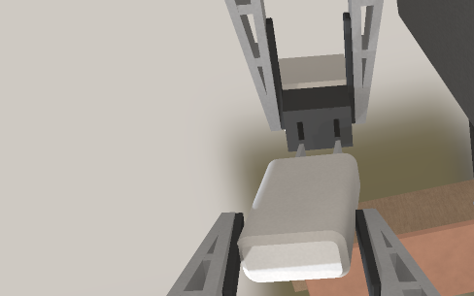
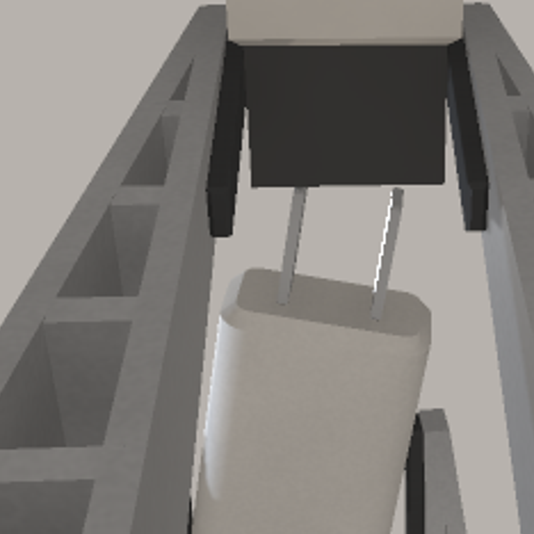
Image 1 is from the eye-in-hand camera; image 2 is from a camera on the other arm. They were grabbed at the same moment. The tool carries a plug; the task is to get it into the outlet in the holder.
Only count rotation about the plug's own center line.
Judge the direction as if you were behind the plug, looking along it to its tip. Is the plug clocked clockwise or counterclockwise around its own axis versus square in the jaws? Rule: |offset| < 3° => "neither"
counterclockwise
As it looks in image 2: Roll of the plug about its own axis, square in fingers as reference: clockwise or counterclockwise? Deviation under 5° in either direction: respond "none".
clockwise
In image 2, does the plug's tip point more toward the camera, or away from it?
toward
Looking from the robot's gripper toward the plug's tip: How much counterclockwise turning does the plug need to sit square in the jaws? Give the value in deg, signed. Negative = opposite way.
-10
